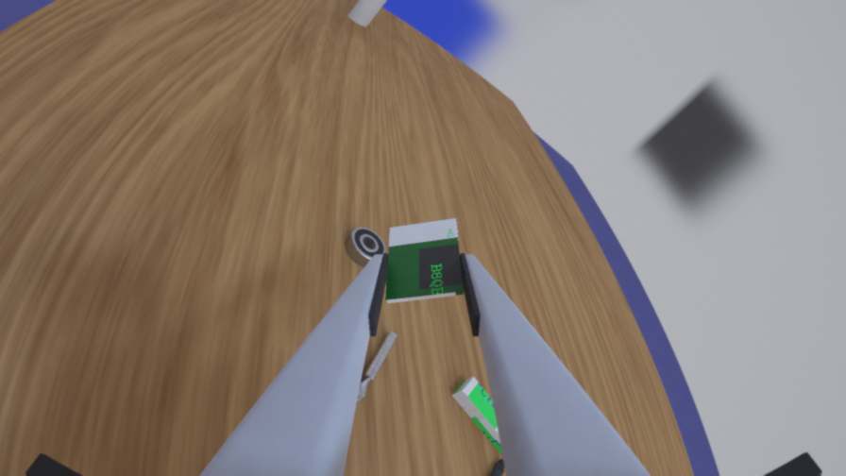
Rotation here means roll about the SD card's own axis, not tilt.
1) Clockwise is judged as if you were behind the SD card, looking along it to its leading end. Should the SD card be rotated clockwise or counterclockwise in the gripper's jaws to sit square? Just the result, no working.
clockwise

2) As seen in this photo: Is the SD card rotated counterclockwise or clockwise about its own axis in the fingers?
counterclockwise

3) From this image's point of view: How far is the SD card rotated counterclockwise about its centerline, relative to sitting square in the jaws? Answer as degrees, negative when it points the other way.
+10

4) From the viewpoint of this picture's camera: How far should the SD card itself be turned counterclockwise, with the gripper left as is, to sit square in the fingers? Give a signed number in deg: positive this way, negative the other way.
-10

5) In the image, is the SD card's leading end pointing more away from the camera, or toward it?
away
